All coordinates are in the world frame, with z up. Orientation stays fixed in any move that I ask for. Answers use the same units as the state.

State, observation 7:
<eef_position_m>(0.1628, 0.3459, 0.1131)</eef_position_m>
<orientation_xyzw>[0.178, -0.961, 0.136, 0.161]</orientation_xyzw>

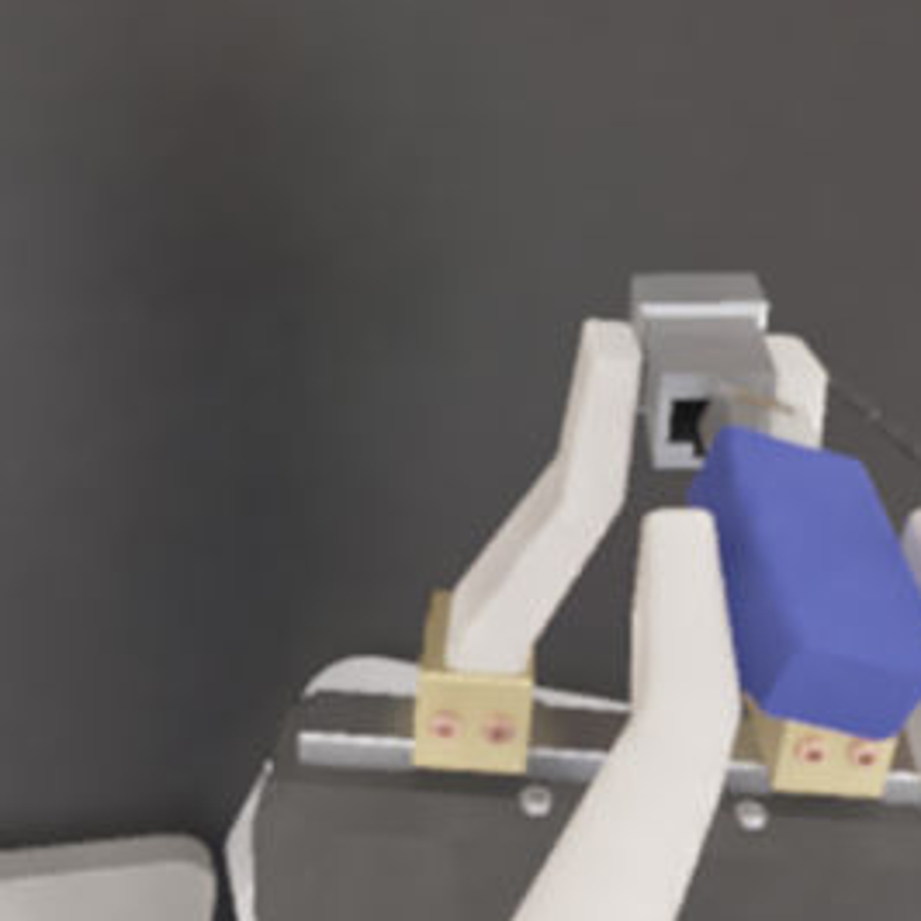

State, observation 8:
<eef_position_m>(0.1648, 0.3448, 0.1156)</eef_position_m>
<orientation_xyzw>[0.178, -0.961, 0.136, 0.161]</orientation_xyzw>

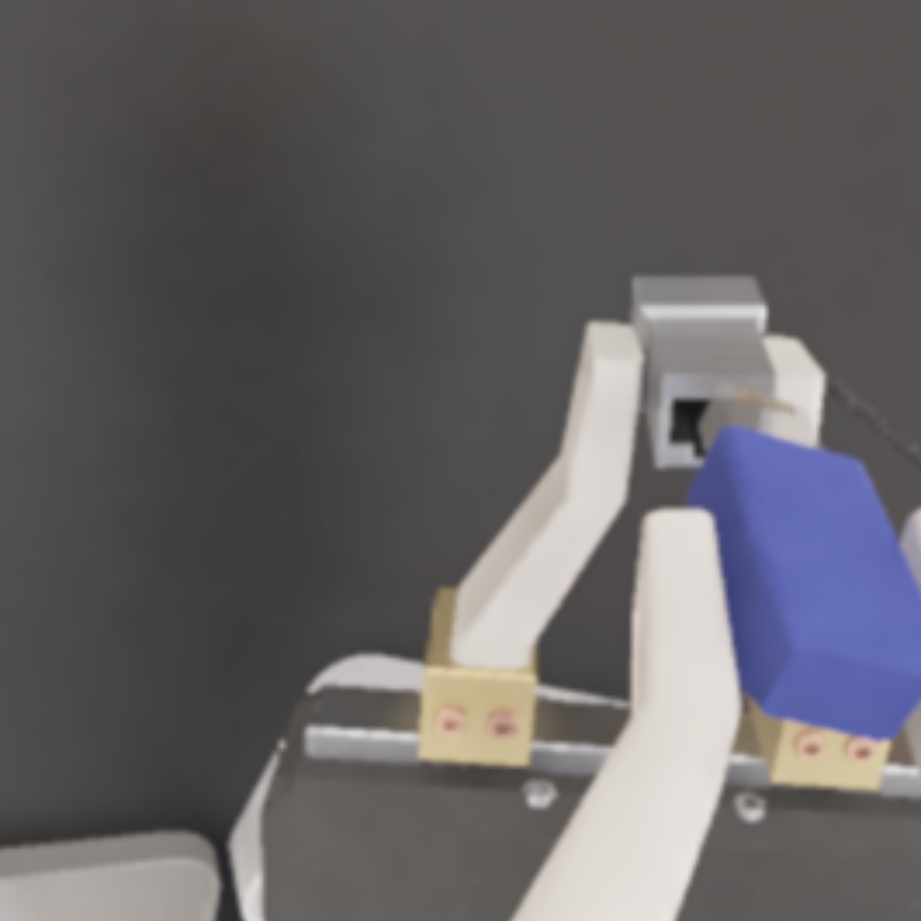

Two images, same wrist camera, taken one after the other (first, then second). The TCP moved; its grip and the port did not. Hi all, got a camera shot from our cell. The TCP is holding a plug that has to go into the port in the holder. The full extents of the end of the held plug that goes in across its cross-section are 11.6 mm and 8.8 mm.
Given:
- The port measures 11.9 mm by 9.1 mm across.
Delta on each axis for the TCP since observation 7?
(0.0020, -0.0011, 0.0025)
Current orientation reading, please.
[0.178, -0.961, 0.136, 0.161]
